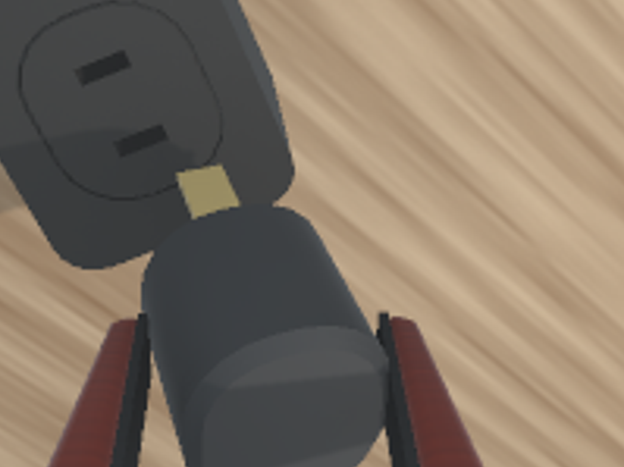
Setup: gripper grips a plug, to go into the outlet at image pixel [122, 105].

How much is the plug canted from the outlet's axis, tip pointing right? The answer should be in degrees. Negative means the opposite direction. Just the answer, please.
-11
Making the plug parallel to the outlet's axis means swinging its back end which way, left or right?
left
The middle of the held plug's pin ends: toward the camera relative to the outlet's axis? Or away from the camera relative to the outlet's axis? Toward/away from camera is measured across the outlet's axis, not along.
away
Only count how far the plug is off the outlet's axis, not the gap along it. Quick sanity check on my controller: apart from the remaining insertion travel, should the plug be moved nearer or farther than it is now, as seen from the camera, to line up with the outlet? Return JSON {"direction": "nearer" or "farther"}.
{"direction": "nearer"}
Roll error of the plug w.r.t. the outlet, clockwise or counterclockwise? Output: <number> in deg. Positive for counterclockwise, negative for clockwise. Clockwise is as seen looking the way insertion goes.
-20
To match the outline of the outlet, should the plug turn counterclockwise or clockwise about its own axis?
counterclockwise
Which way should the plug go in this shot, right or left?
It should go left.
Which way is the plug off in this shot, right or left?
It's off to the right.
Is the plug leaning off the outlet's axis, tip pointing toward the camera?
yes
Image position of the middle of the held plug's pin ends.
(200, 208)
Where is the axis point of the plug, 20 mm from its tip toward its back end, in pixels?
(239, 301)
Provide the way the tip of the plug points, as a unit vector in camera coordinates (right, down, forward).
[-0.28, -0.46, 0.84]
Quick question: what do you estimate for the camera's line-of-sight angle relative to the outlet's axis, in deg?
29°
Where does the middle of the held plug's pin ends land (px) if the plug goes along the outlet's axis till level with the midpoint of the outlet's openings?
(198, 189)
